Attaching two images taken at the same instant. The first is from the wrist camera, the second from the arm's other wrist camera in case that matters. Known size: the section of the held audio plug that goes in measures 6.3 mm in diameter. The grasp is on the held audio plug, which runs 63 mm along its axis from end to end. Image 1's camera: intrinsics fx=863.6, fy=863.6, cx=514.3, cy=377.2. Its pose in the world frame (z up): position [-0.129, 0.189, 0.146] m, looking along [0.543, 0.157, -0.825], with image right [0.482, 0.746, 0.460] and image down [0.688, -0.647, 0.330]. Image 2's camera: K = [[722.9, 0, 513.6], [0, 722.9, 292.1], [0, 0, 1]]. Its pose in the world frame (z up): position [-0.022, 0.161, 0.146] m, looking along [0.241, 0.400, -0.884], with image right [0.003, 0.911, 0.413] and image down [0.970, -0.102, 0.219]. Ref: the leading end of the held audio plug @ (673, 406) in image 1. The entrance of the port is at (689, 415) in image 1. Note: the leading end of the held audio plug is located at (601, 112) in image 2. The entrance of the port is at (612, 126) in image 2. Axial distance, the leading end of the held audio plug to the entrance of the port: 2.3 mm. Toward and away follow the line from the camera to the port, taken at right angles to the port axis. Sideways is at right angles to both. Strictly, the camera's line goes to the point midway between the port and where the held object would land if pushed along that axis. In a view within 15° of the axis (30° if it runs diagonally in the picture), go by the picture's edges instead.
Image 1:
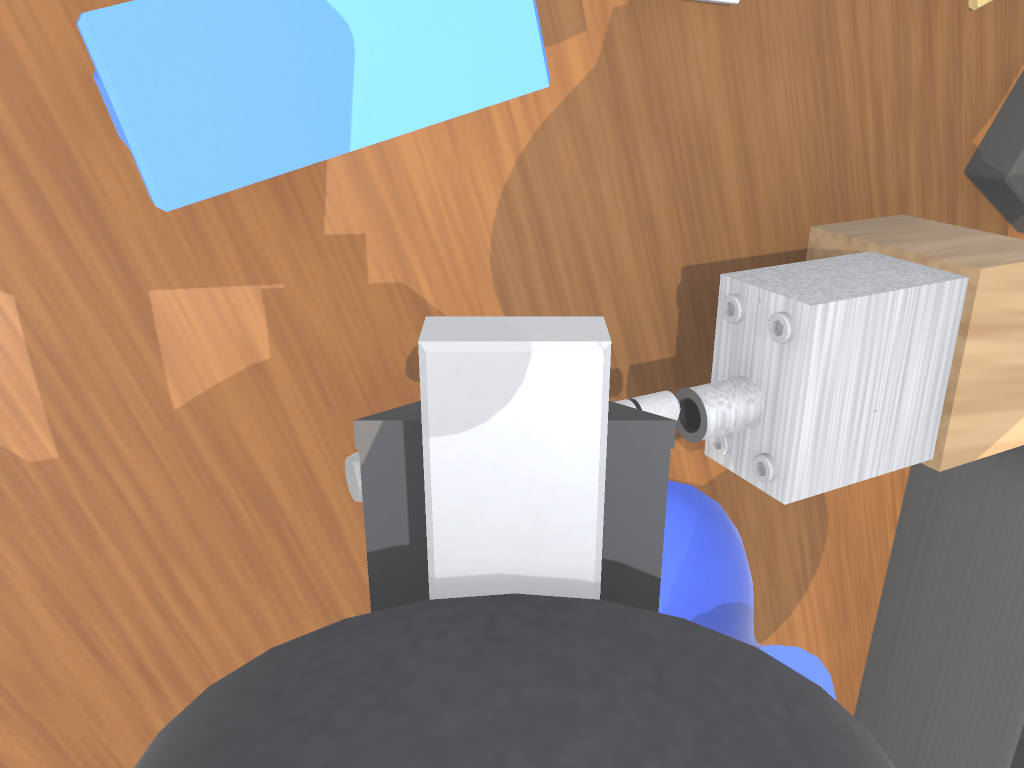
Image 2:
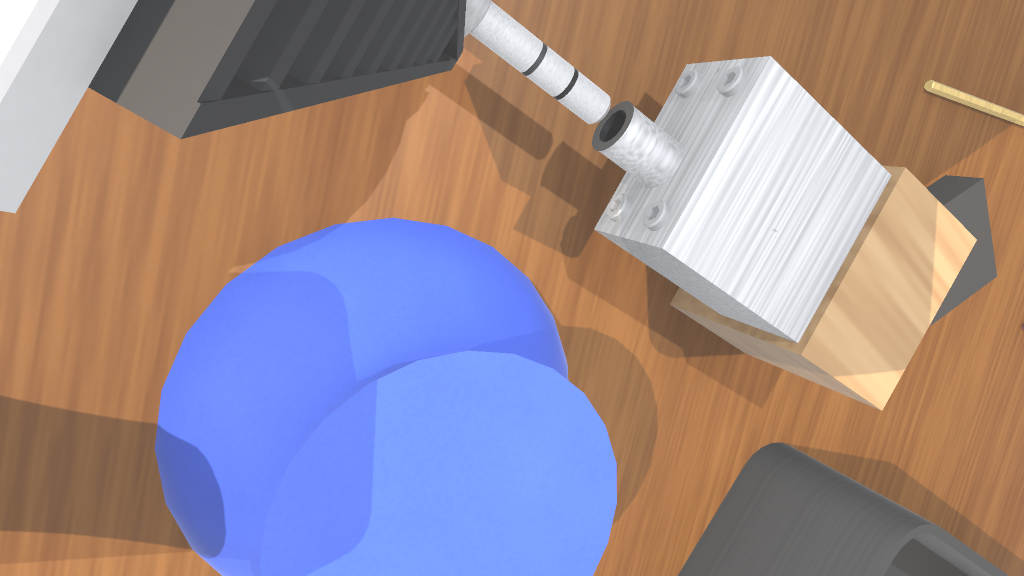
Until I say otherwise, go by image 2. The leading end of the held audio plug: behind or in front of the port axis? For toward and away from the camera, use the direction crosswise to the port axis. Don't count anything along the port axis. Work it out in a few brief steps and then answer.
Image 2: leading end at (601, 112), port at (612, 126)
Image 1: leading end at (673, 406), port at (689, 415)
Let g be the gap along the axis, d the offset away from image 2's camera, and s the offset downward in image 2
s ≈ -0.8 mm
In image 2 it looks 3.2 mm out along the axis: 0.89 g + 0.45 d = 3.2
In image 1 it looks -2.4 mm across the axis (down is positive): -0.74 d + 0.67 s = -2.4
Solving: g = 2.3 mm, d = 2.5 mm
So: behind
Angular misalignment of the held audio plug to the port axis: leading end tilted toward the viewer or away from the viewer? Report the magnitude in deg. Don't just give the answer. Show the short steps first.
If it were straight, the held audio plug would be seen about 64° from end-on
It's seen about 64° from end-on
Its back end leans 64 - 64 = 0°
So: 0°
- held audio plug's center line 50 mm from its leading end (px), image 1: (428, 461)
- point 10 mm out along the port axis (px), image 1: (645, 425)
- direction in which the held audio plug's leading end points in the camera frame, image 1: [0.89, -0.17, 0.43]
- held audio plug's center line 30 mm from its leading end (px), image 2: (474, 12)
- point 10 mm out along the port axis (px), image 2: (573, 95)
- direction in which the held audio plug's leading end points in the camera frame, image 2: [0.77, 0.44, 0.47]
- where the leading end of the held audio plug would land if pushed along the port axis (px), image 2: (610, 119)
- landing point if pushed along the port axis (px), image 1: (682, 403)
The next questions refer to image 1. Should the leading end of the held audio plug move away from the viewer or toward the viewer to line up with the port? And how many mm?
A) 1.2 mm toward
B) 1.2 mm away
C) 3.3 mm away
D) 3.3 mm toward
A
